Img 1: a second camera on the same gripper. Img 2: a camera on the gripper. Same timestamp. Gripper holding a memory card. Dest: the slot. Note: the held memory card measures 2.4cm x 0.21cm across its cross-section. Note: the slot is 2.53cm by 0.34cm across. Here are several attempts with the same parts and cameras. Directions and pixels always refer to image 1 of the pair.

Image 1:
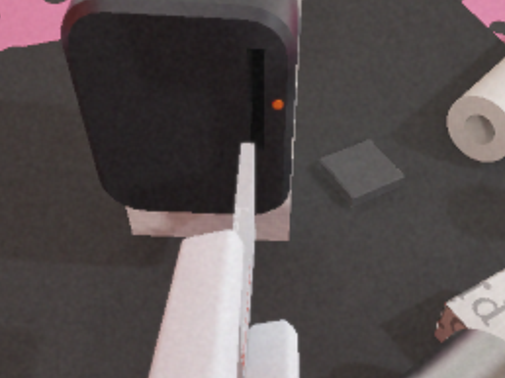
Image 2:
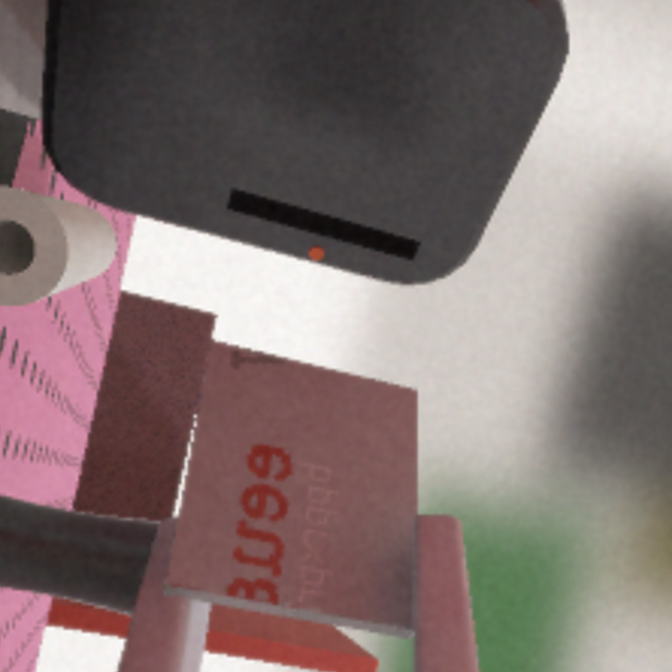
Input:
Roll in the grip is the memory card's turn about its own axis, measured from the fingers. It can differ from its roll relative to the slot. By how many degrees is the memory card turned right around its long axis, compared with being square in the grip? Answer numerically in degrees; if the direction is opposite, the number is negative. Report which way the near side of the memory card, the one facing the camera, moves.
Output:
20

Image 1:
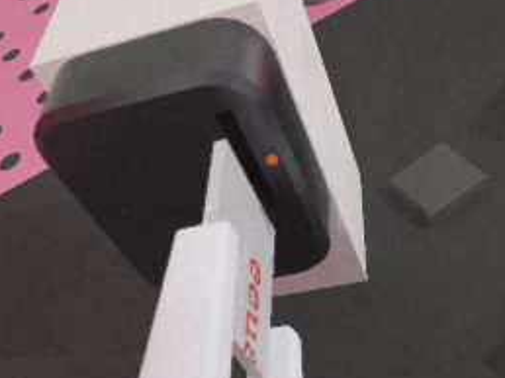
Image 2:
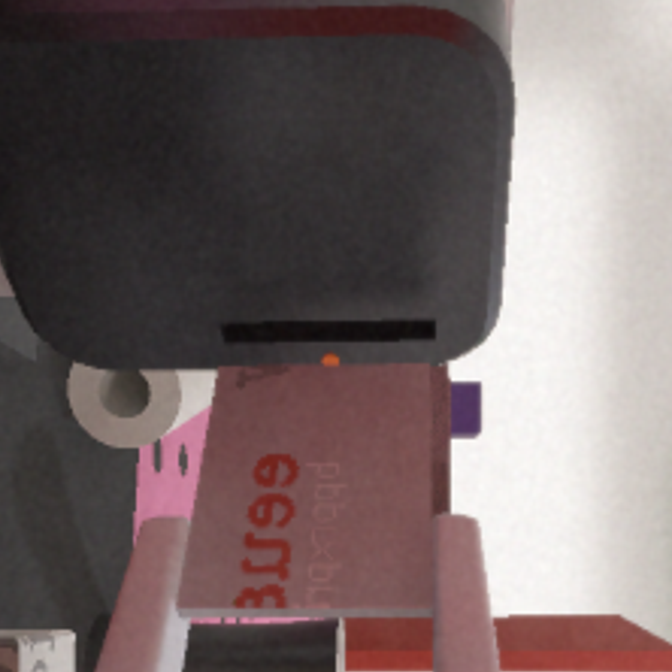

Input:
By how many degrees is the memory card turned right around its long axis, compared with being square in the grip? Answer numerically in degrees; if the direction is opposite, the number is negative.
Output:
0

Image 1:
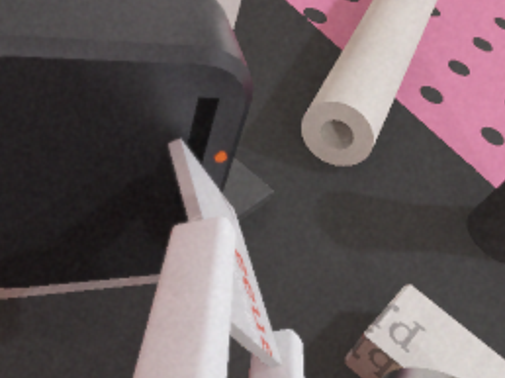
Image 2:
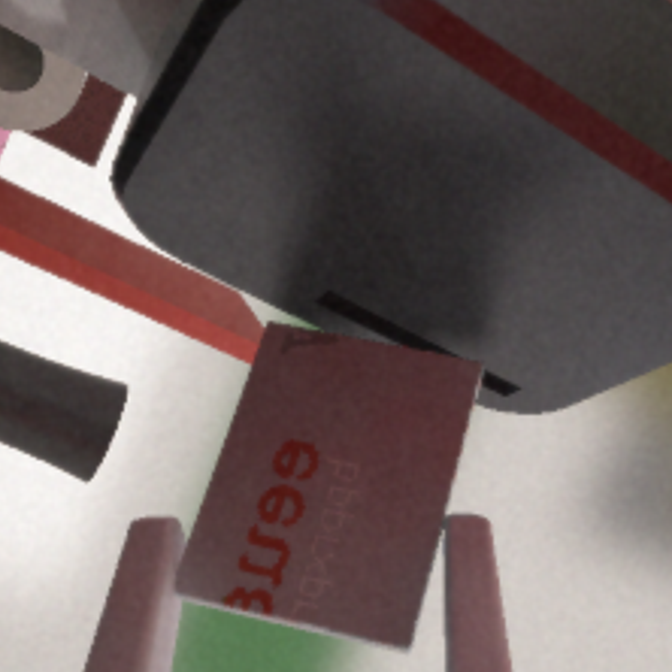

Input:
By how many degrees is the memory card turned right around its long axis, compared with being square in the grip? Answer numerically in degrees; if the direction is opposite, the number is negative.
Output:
-1

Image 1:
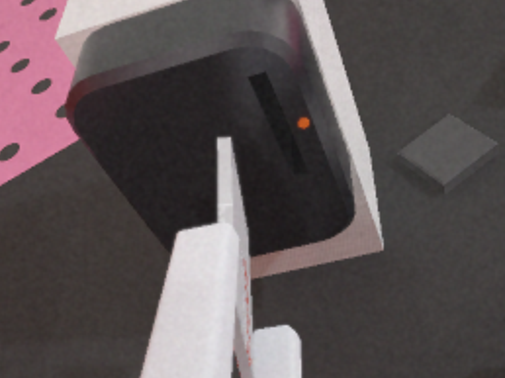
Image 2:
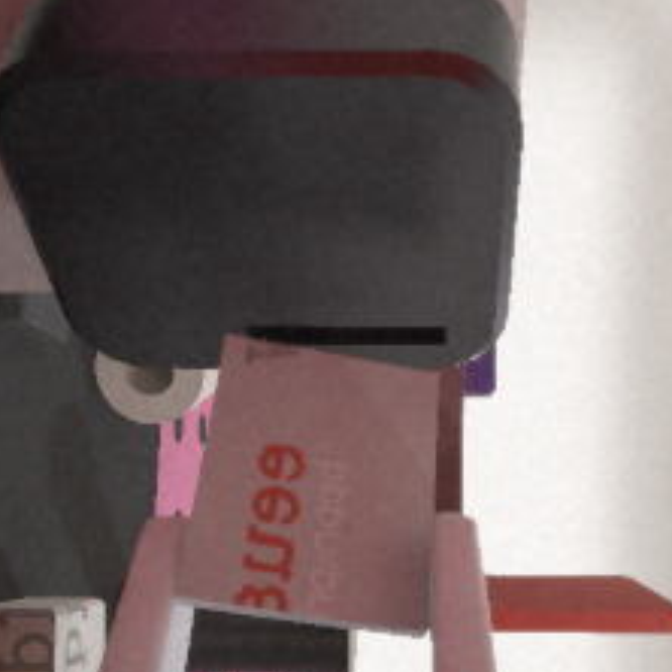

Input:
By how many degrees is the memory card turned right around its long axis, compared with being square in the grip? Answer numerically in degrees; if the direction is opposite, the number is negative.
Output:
14
